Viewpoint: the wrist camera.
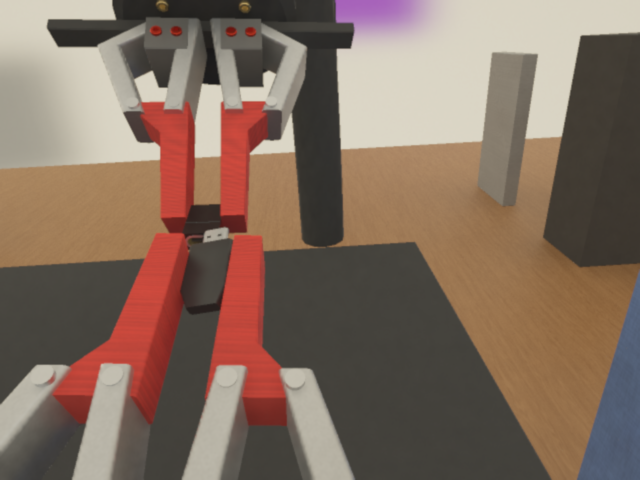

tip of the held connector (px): (217, 231)
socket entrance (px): (201, 241)
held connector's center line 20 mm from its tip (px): (208, 278)
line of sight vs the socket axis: 30°
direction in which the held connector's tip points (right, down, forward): [-0.04, -0.73, 0.68]
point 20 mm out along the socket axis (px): (193, 273)
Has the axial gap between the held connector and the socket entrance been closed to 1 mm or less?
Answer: yes
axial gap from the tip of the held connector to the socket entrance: 1 mm
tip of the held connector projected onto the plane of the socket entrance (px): (217, 230)
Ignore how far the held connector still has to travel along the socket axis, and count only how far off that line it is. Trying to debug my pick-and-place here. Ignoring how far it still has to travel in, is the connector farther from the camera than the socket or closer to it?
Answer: Closer
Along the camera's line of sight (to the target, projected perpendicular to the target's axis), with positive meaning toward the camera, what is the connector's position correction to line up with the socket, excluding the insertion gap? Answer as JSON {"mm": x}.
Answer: {"mm": -5}
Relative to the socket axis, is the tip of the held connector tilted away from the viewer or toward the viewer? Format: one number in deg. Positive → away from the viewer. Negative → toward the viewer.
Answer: -19
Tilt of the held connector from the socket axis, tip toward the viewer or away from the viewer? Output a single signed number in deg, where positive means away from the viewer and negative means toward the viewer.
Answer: -19
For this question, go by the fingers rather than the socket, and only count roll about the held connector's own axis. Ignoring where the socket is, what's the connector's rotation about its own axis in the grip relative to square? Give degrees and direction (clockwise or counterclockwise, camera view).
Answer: 14° counterclockwise
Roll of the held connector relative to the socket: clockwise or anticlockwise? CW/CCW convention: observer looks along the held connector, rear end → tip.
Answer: anticlockwise
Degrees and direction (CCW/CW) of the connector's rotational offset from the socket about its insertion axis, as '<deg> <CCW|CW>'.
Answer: 15 CCW
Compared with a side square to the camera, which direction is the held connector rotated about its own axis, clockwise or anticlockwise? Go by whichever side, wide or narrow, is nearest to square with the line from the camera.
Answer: anticlockwise
